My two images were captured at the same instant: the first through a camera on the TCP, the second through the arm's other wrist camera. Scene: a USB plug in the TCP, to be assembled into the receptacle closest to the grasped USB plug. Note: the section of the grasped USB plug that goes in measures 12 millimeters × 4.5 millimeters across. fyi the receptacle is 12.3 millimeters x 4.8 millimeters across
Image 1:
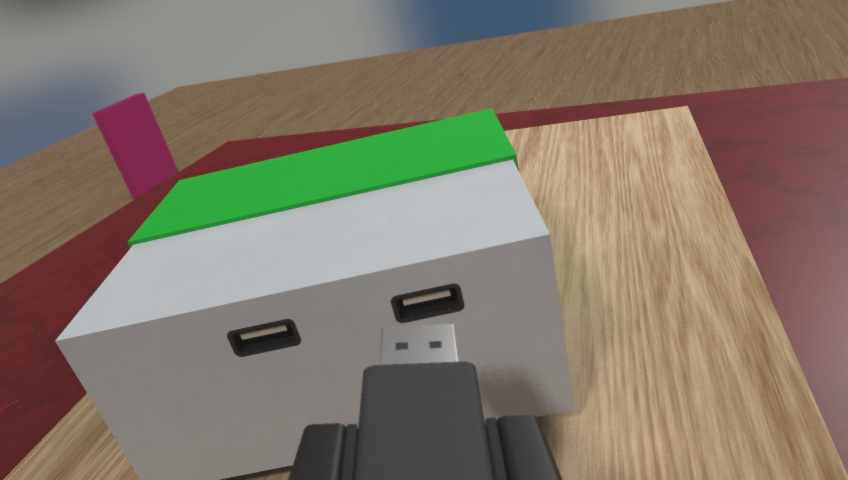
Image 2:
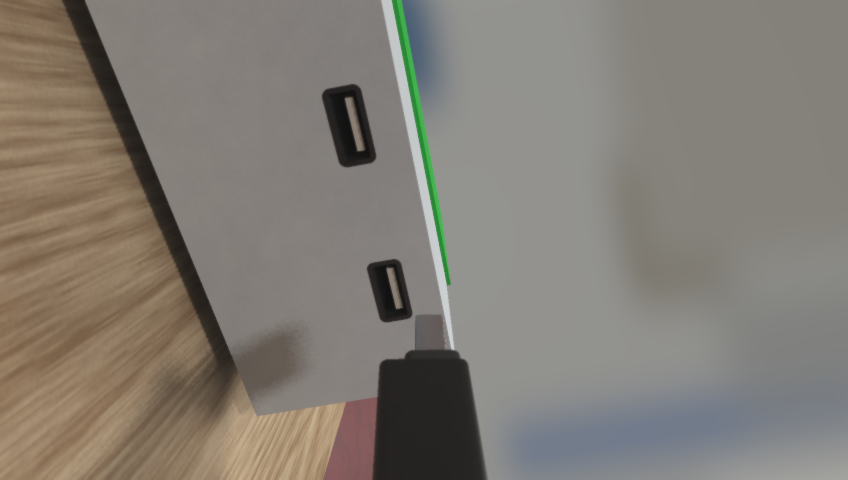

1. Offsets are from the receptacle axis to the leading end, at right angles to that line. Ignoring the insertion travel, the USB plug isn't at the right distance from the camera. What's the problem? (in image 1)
It's too close to the camera.

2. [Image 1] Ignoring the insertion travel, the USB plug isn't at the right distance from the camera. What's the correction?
Move it farther from the camera.
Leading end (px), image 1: (418, 335)
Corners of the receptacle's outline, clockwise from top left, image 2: (371, 267), (396, 263), (408, 314), (384, 318)
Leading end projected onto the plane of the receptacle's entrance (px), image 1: (414, 274)
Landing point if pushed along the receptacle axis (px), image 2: (424, 281)
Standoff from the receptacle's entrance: 20.0 mm
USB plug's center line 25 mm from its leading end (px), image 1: (422, 449)
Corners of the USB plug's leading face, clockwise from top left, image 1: (381, 325), (454, 323), (454, 345), (382, 348)

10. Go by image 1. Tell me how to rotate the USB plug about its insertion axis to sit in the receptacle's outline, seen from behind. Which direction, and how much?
Counterclockwise, 11 degrees

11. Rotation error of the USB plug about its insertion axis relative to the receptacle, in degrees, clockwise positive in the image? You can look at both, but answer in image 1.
+11
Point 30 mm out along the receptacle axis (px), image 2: (386, 395)
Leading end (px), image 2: (428, 343)
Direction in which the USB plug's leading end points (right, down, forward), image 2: [-0.03, -0.46, 0.89]
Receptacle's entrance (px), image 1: (427, 303)
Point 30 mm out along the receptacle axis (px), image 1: (436, 407)
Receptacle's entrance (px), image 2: (390, 291)

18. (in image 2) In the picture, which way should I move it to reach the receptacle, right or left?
left

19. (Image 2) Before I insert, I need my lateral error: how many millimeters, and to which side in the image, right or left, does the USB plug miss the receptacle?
6.8 mm, right
